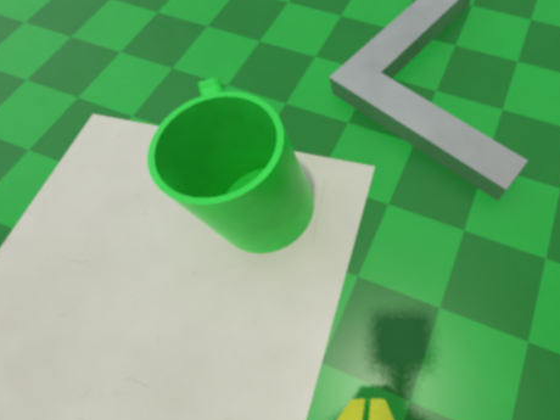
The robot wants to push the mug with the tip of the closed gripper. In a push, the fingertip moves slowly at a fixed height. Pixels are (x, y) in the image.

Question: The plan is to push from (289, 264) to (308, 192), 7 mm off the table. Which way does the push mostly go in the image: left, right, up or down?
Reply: up

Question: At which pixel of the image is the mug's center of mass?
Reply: (247, 177)

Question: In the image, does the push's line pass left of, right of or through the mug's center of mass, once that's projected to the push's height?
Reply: Right of it

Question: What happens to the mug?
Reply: It slides, and turns counterclockwise by about 35° (seen from above).
